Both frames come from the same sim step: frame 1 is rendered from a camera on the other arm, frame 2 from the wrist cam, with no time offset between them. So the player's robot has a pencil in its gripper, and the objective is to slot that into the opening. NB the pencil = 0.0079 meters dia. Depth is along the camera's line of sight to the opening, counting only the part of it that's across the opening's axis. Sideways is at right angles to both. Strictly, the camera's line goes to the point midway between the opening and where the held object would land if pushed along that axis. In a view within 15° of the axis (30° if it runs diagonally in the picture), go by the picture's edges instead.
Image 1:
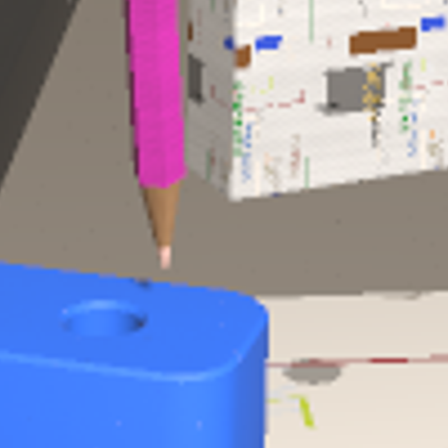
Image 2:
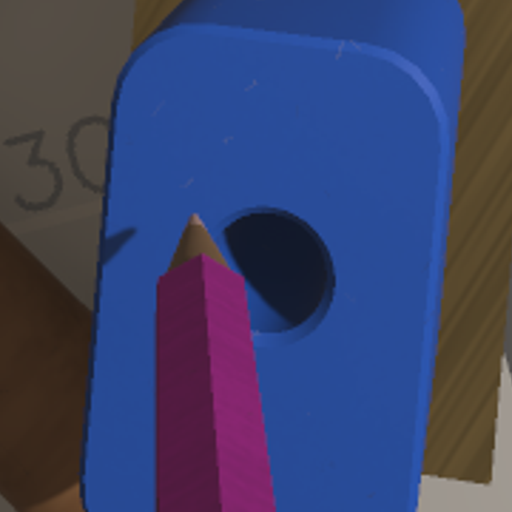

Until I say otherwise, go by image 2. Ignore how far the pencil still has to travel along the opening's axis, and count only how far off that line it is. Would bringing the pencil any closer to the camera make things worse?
Yes
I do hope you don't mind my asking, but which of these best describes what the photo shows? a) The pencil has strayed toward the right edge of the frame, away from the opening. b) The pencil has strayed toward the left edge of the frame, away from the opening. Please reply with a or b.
b
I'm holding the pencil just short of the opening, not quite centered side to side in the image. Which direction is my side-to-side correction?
Rightward.
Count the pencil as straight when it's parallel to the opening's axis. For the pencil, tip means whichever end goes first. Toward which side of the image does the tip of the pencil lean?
Left
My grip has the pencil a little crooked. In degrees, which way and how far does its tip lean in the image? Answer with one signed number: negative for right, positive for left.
13°
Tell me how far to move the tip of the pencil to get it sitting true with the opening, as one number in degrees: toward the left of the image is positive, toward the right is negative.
-13°
